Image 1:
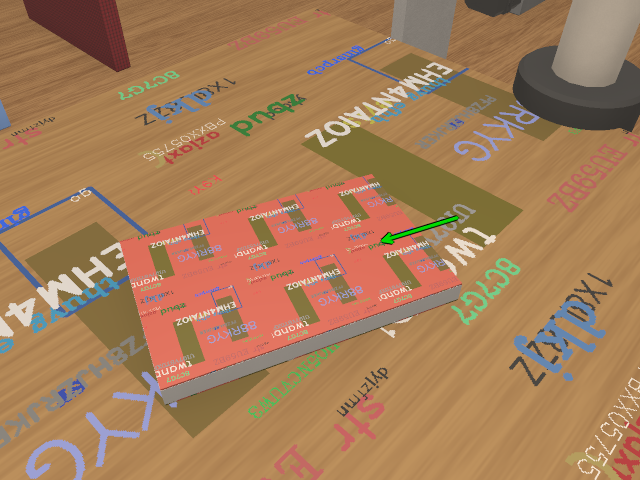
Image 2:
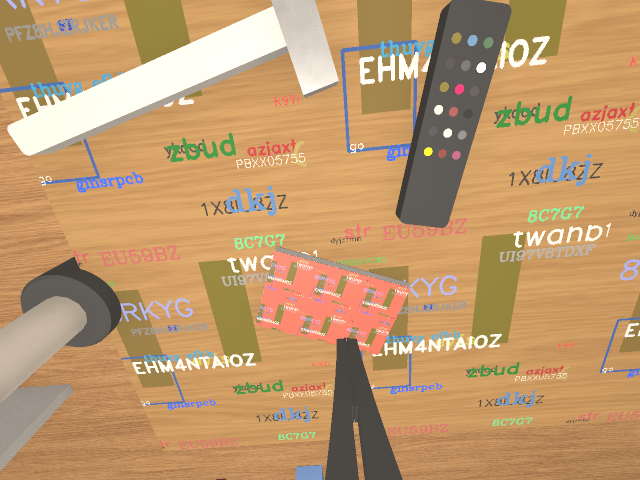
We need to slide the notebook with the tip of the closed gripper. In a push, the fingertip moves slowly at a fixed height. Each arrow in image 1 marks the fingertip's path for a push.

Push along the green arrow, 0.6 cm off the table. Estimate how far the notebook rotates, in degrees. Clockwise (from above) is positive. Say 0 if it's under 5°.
0
